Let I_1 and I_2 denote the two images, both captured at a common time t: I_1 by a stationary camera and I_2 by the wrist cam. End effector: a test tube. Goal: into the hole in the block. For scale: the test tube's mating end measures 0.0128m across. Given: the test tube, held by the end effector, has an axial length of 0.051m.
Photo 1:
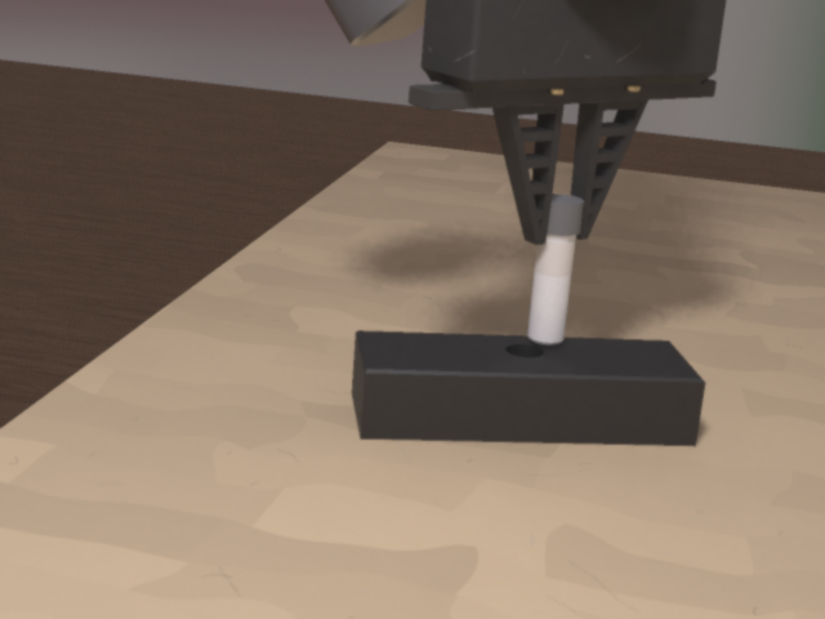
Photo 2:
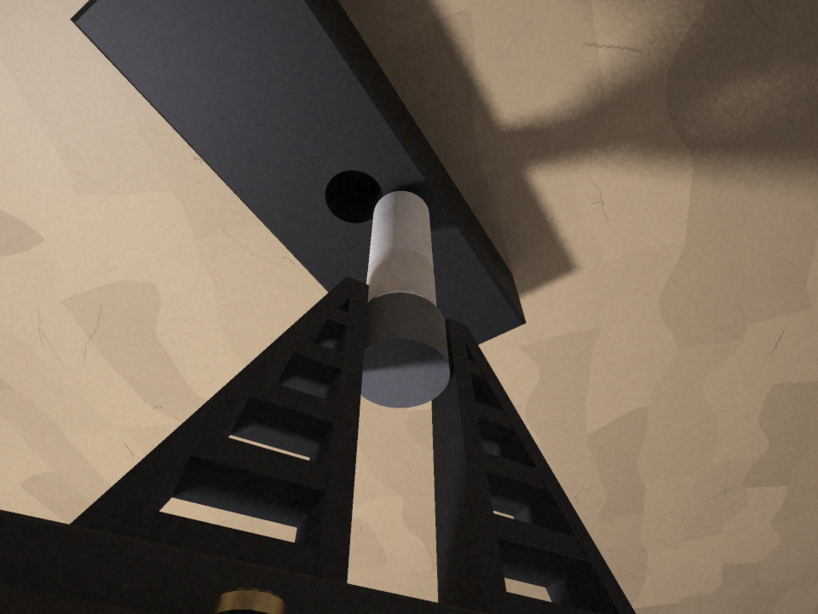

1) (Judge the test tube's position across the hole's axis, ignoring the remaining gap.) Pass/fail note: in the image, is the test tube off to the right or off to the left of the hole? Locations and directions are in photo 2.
Off to the right

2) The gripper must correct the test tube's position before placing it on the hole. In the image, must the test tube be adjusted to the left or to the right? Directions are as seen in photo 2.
To the left

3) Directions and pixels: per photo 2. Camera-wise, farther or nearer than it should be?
Farther

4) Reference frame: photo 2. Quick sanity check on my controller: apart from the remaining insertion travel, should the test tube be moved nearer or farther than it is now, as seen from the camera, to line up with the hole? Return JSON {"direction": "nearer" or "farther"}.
{"direction": "nearer"}

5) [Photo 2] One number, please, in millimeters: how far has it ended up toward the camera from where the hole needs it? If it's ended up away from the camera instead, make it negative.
-2.0 mm
